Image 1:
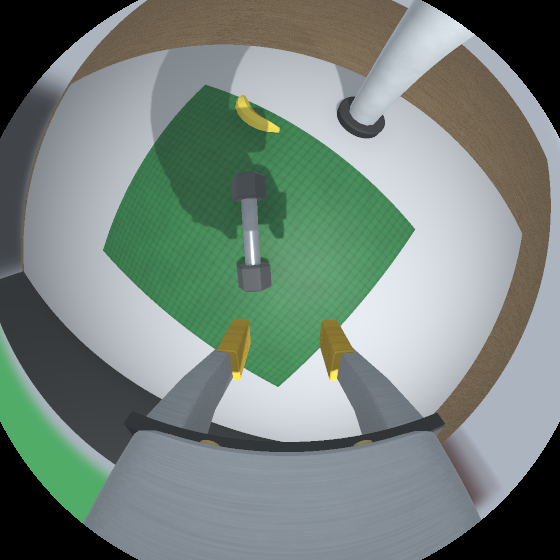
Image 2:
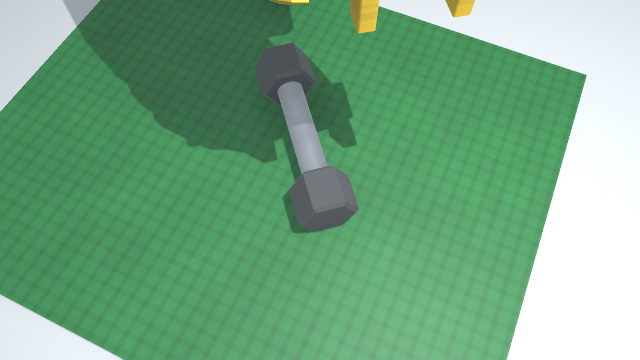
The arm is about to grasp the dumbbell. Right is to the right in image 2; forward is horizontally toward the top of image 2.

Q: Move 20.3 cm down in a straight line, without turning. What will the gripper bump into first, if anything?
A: The dumbbell
